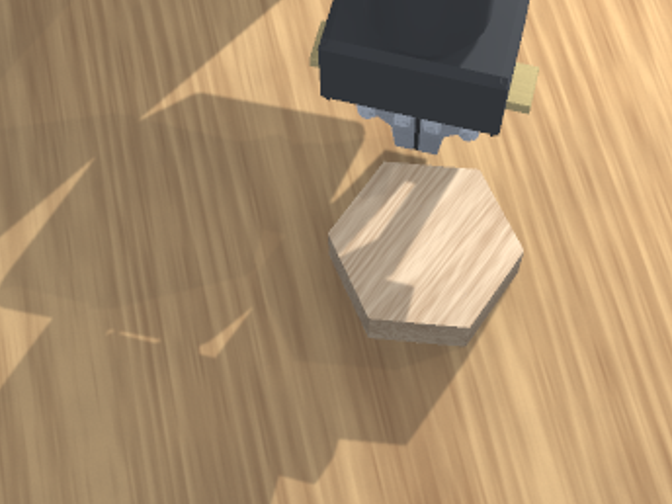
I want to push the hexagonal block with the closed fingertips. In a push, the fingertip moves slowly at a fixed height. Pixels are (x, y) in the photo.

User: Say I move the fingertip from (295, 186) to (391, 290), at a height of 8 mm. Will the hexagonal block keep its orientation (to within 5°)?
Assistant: No
